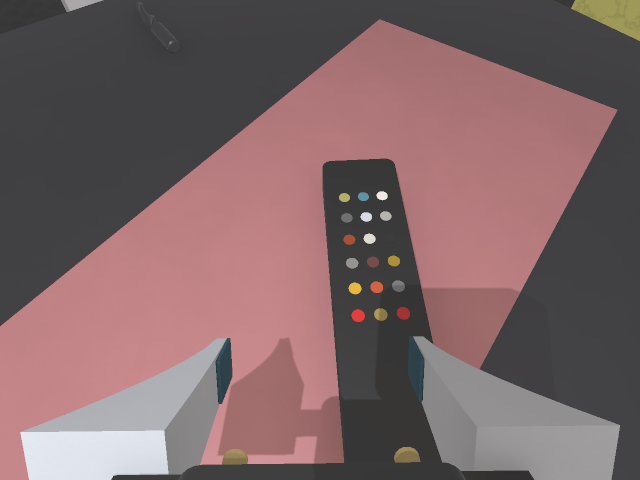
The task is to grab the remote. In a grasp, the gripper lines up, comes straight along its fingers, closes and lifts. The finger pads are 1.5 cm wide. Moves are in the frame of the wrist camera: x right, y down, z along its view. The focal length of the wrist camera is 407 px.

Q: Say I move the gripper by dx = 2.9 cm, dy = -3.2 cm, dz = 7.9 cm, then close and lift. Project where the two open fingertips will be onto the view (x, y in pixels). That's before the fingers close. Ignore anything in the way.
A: (316, 256) and (430, 255)

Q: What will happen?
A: The fingers miss it, and close on air.

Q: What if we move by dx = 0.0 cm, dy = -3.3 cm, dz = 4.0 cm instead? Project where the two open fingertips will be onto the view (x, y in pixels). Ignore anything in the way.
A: (250, 259) and (389, 258)

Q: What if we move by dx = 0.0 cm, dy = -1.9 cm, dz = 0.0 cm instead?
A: (231, 303) and (408, 301)
